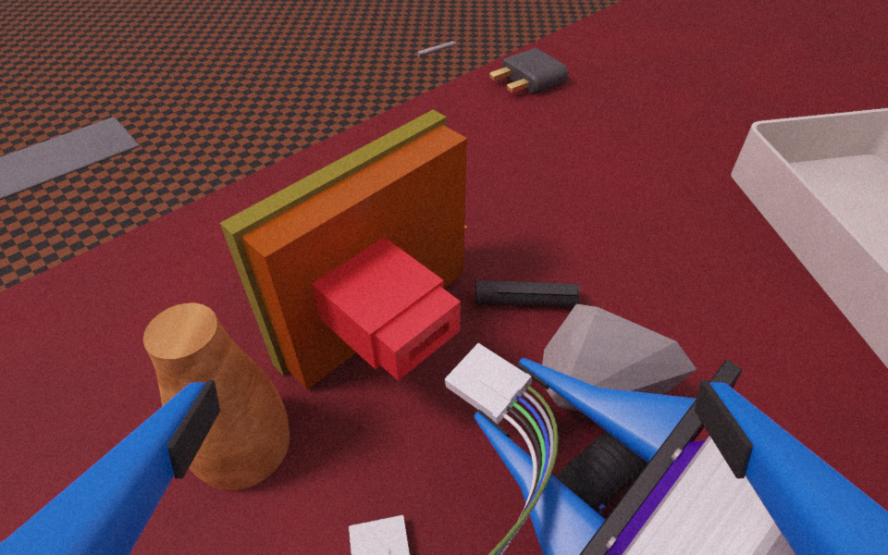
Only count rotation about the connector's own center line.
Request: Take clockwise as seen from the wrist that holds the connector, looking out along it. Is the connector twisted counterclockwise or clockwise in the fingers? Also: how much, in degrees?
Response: clockwise, 16.7°
